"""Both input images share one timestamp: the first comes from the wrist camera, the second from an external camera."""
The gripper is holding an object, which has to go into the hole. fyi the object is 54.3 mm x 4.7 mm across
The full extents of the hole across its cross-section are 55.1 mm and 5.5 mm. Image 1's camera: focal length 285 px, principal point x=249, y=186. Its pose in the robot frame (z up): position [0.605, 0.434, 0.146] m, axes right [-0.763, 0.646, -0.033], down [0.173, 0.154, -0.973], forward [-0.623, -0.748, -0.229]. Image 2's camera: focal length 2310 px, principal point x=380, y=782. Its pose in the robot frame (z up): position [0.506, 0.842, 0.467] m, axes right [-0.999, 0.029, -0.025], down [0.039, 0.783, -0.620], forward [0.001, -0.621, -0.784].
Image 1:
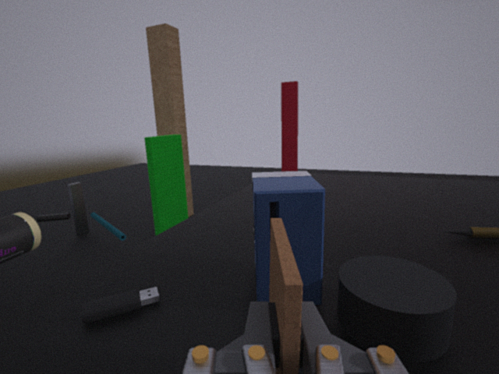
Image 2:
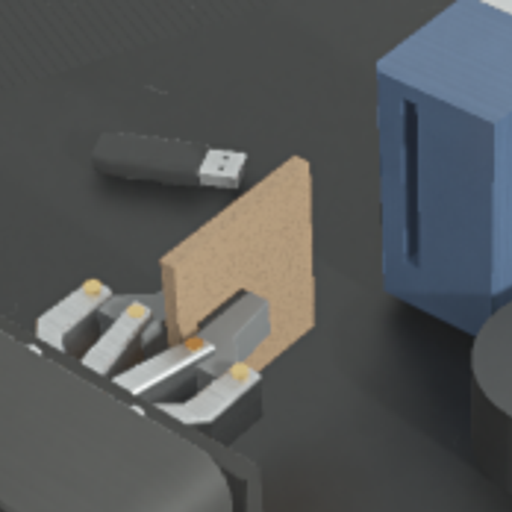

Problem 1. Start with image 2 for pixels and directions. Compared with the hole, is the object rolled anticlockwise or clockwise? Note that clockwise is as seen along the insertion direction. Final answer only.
clockwise

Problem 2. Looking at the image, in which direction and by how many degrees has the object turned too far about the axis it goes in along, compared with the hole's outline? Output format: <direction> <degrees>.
clockwise 2

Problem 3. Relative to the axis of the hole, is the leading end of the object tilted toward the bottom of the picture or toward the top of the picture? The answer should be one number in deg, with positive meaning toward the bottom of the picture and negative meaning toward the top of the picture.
0

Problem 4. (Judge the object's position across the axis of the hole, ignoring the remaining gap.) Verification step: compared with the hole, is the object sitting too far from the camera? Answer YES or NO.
NO

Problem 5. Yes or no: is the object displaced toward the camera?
Yes
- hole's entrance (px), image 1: x=274, y=245
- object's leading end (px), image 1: x=274, y=273
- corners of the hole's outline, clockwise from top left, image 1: x=269, y=201, x=279, y=201, x=279, y=286, x=270, y=286
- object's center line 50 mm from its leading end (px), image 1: x=289, y=364
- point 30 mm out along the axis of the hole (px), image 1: x=280, y=271
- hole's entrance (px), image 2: x=410, y=186
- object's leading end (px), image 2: x=305, y=242
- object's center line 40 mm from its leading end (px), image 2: x=205, y=322
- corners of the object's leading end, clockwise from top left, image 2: x=295, y=155, x=309, y=162, x=314, y=324, x=301, y=317
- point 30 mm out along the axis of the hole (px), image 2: x=341, y=242
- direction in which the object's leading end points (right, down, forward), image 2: [0.62, -0.62, 0.47]
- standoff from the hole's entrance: 40.4 mm
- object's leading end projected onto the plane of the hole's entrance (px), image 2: x=400, y=166
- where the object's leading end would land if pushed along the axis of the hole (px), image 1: x=268, y=238
